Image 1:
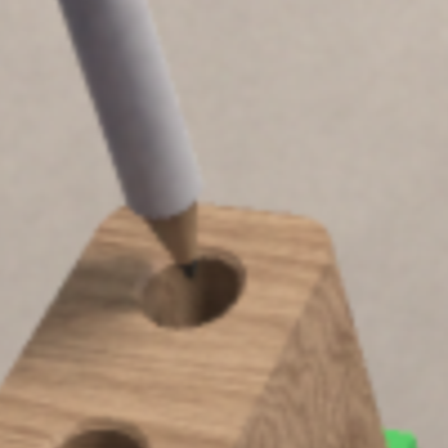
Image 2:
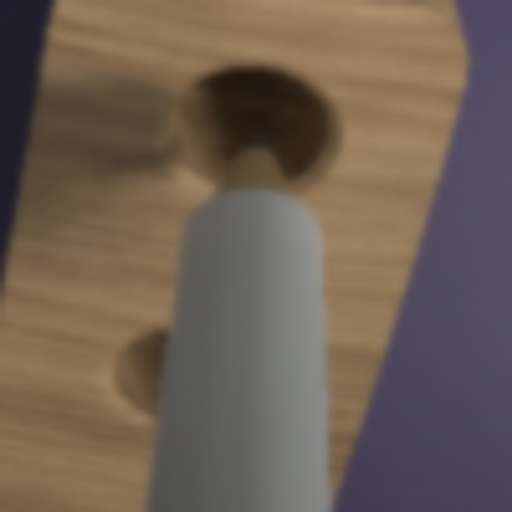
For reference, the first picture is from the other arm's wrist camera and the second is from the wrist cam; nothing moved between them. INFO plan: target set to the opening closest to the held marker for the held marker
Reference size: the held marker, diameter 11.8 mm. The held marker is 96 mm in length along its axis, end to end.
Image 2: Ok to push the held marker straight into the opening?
Yes. It's lined up and straight, so guide it straight in.
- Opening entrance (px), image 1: [188, 287]
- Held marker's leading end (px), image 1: [191, 277]
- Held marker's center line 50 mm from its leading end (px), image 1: [107, 15]
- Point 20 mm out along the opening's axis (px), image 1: [156, 187]
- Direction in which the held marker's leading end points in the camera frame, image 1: [0.26, 0.82, 0.51]
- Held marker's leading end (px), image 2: [256, 139]
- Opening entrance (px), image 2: [248, 136]
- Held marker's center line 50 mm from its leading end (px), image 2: [238, 495]
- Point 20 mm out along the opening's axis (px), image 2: [241, 251]
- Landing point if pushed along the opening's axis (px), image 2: [256, 132]
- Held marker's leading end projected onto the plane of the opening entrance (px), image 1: [194, 284]
